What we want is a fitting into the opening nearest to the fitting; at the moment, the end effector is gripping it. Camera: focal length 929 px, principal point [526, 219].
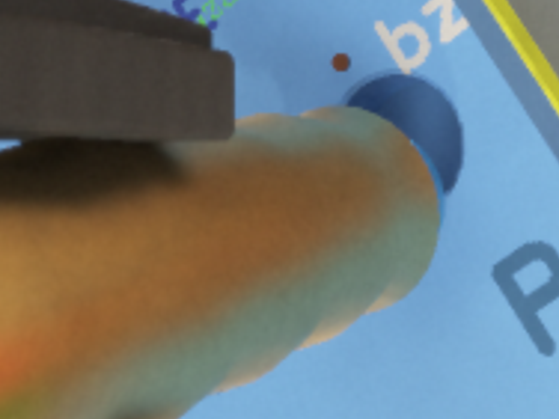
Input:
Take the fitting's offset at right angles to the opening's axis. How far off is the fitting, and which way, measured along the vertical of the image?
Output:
6 mm toward the bottom
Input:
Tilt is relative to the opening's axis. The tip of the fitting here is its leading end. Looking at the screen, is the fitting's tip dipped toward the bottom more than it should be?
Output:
No
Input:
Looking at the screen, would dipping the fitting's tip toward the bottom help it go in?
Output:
Yes
